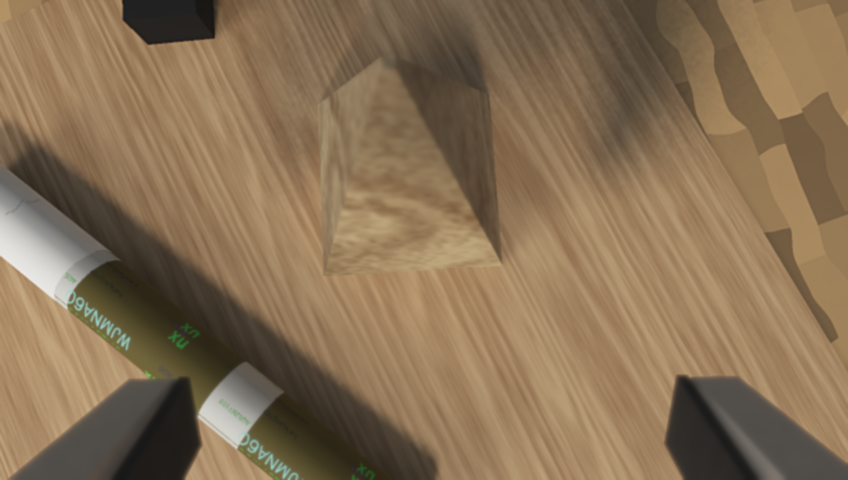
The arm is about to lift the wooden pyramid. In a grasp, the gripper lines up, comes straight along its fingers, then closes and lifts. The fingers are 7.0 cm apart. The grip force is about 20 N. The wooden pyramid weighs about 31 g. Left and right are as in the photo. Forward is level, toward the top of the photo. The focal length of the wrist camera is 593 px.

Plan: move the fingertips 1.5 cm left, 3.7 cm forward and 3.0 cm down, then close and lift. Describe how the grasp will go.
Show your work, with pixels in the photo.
Open fingertips: [191, 205] and [528, 202]
Their height above the table: 3.0 cm
Way in: clear.
The fingers overlap it by 0.9 cm from their tips.
Width at the pads: 2.7 cm
Once gripped, the pads press on it about 25° from head-on.
Weight: about 31 g
Center of mass: [404, 164]
The pads can hold that.
Answer: It's held firmly, and lifts cleanly.
